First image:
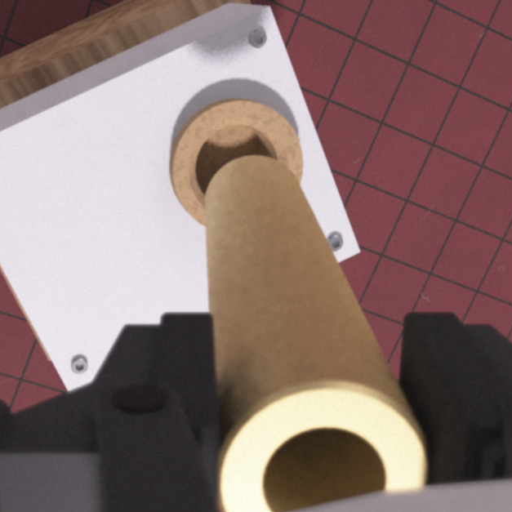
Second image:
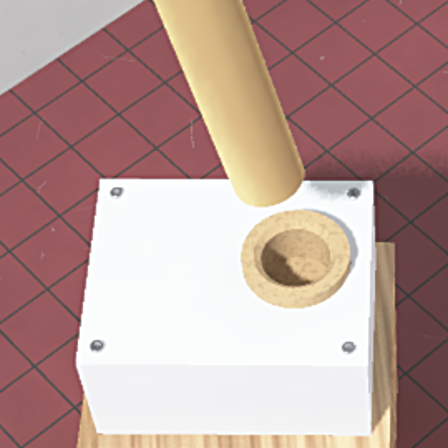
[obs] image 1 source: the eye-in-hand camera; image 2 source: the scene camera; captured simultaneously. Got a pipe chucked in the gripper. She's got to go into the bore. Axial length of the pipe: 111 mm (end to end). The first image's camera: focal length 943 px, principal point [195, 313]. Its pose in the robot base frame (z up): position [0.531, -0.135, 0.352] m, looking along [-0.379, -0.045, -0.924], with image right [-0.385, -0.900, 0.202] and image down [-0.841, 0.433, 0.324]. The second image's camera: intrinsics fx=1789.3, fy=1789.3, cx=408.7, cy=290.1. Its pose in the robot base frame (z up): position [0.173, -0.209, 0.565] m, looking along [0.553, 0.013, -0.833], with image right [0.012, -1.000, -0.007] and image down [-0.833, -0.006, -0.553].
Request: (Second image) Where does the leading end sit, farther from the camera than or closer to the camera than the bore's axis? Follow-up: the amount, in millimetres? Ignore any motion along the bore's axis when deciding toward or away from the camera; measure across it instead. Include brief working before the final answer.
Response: The second image: leading end at [269, 179], bore at [295, 253]
The first image: leading end at [254, 204], bore at [239, 169]
Let g be the gap along the axis, d the offset away from the second image's camera, and s the offset to the right in the second image
s ≈ -5.0 mm
In the second image it looks 21.1 mm out along the axis: 0.57 g + 0.82 d + 0.01 s = 21.1
In the first image it looks 6.7 mm out along the axis: 0.3 g - 0.89 d + 0.35 s = 6.7
Solving: g = 34.2 mm, d = 2.0 mm
Final answer: farther, 2.0 mm
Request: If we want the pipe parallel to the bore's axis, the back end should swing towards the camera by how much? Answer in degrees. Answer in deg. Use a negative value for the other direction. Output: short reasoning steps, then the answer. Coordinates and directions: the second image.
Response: Leading end at [269, 179]
50 mm back along its center line: [218, 52]
If it were straight, that would be at [254, 60]
The difference has a component of 14.2 px farther from the camera
At about 2.97 px/mm, that's 14.2 / 2.97 = 4.8 mm
Its back end leans asin(4.8 / 50) = 6° that way, so its leading end points closer to the camera
Final answer: 6
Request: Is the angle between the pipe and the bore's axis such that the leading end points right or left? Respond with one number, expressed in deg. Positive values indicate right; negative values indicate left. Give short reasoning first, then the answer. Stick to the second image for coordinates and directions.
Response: Leading end at [269, 179]
50 mm back along its center line: [218, 52]
If it were straight, that would be at [254, 60]
The difference has a component of 35.1 px left
At about 3.94 px/mm, that's 35.1 / 3.94 = 8.9 mm
Its back end leans asin(8.9 / 50) = 10° that way, so its leading end points right
Final answer: 10
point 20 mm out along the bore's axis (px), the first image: [261, 185]
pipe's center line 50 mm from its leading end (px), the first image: [273, 280]
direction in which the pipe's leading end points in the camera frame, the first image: [0.00, -0.34, 0.94]
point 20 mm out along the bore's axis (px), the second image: [291, 213]
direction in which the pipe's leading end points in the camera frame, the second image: [0.20, 0.60, 0.77]
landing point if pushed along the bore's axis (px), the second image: [277, 249]
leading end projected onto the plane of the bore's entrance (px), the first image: [216, 173]
